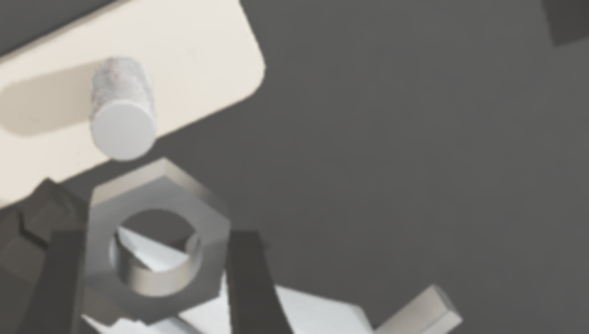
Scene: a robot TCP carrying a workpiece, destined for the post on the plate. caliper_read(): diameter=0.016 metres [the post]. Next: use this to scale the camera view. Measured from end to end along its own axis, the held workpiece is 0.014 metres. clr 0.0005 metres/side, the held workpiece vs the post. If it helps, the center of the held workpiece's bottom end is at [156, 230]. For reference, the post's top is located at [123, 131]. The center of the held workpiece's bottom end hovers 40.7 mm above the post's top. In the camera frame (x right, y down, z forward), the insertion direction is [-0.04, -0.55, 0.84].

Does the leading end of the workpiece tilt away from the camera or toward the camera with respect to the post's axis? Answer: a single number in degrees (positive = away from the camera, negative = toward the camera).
15

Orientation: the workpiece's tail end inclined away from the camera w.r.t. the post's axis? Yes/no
no

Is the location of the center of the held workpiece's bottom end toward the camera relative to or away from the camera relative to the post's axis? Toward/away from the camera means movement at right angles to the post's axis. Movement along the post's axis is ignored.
away

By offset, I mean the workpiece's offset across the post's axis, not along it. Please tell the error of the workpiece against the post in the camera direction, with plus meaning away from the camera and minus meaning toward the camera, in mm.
+2.1 mm
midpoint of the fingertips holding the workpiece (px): [155, 248]
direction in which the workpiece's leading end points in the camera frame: [0.01, -0.32, 0.95]
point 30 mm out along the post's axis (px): [126, 196]
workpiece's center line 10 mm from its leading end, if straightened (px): [158, 259]
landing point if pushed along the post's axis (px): [148, 138]
